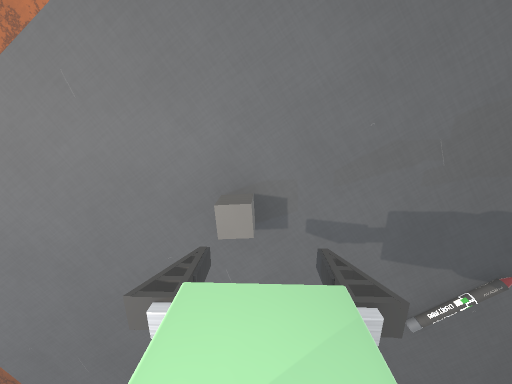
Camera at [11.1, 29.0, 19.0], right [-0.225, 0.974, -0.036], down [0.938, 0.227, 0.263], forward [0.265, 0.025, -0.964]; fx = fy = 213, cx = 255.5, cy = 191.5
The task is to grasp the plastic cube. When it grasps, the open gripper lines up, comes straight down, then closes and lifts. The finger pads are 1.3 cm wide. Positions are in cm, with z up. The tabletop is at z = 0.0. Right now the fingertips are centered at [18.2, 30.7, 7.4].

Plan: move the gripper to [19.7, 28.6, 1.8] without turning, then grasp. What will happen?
It's held firmly, and lifts cleanly.

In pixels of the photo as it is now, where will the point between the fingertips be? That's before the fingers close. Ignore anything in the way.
[237, 231]

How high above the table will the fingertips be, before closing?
1.8 cm
